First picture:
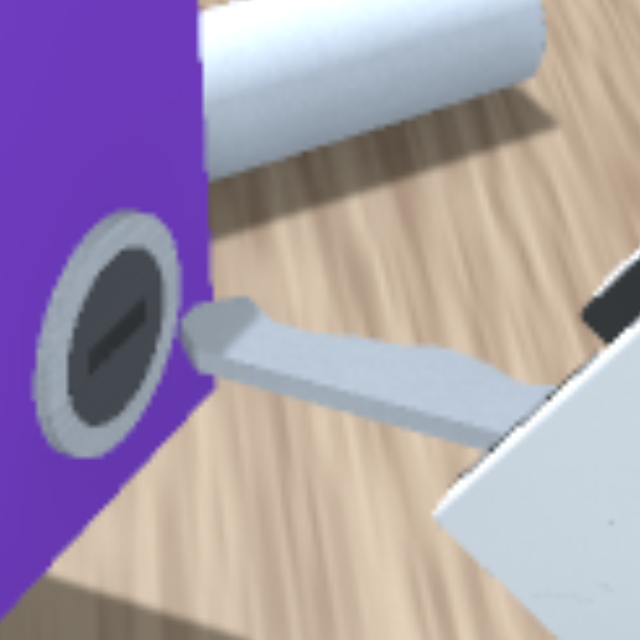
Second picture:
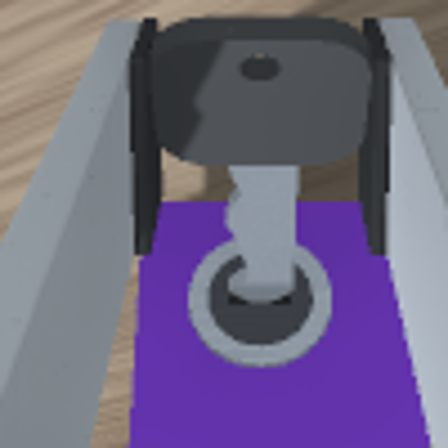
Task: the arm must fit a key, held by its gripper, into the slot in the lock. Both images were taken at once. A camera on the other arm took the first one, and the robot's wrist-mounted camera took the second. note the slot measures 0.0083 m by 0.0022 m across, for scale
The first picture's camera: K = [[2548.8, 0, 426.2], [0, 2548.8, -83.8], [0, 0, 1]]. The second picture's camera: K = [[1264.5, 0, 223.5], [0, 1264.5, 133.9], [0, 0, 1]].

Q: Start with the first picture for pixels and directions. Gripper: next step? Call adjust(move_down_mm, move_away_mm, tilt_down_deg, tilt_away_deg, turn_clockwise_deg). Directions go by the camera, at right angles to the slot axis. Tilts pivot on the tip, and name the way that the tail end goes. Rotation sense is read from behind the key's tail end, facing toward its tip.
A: adjust(2.3, 1.9, 0, 0, 0)
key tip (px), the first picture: [188, 322]
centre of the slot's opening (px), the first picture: [116, 335]
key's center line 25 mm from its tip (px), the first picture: [492, 405]
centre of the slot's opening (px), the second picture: [260, 297]
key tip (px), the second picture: [260, 295]
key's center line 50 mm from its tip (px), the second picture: [259, 53]
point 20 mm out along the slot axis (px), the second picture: [260, 221]
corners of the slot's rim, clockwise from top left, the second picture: [228, 289], [291, 290], [291, 305], [228, 304]
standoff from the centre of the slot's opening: 6.4 mm
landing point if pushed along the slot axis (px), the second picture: [260, 318]
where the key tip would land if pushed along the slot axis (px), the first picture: [114, 303]
